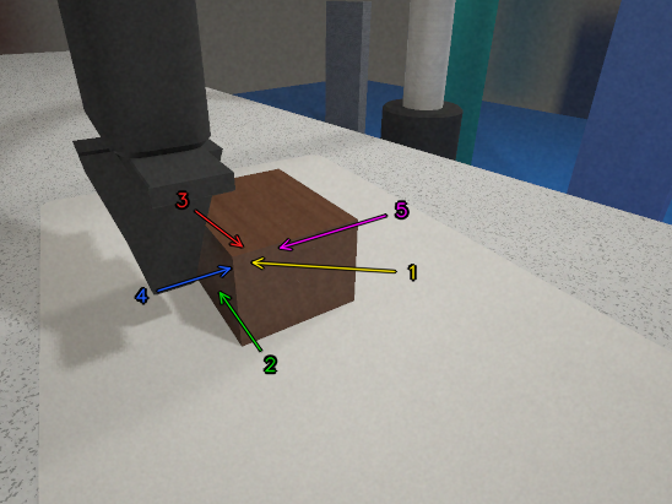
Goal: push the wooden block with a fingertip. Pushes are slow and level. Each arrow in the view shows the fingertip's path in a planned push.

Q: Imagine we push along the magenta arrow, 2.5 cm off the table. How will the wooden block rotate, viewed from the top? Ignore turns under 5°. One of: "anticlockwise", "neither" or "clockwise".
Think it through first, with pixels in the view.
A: The push goes from (385, 215) to (280, 247).
In the view, it goes mostly left.
The center of mass is at (263, 244). Projected to the push's height, it's at (262, 237).
The push's line passes below the center of mass.
Pushing left, below the center of mass, turns it clockwise.
Answer: clockwise
